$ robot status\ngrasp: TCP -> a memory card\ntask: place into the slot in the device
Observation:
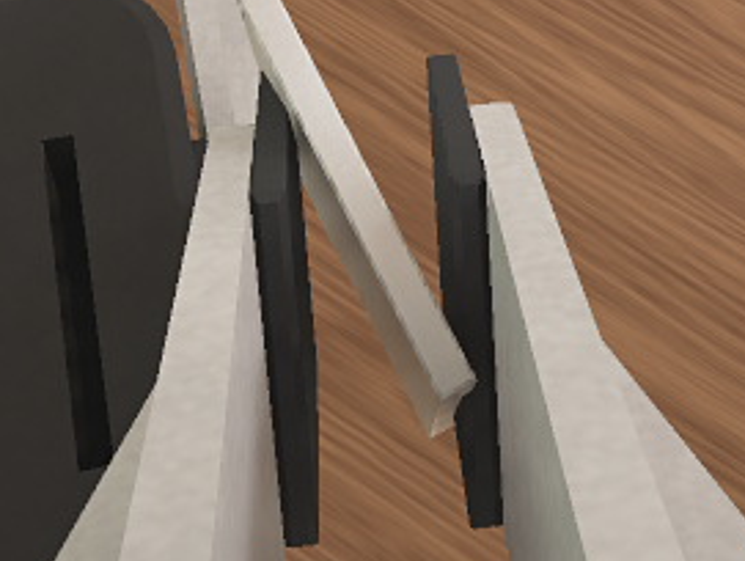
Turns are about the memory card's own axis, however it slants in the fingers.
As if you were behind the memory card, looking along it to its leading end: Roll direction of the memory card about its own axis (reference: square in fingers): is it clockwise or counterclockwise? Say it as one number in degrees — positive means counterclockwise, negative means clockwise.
23
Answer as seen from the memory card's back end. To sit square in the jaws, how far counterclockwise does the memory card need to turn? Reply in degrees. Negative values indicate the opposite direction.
-23
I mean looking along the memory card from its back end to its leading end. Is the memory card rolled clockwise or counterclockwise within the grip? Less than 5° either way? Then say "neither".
counterclockwise
